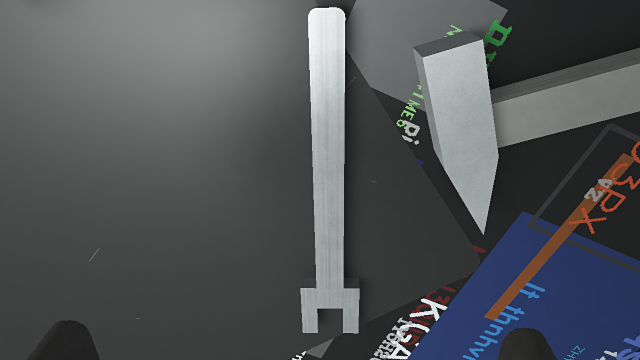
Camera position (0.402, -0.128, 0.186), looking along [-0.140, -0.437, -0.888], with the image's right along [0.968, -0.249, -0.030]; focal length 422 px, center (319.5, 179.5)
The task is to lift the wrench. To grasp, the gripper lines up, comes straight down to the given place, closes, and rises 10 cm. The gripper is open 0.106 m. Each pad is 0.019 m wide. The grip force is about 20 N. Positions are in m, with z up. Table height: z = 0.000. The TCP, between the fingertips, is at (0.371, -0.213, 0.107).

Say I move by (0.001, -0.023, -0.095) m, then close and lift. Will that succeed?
No

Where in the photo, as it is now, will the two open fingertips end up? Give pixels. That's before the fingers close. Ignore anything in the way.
(218, 221) and (435, 223)

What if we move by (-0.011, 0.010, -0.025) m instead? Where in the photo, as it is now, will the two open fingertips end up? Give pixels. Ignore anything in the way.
(92, 263) and (430, 267)

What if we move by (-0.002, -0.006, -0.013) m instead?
(125, 322) and (477, 328)
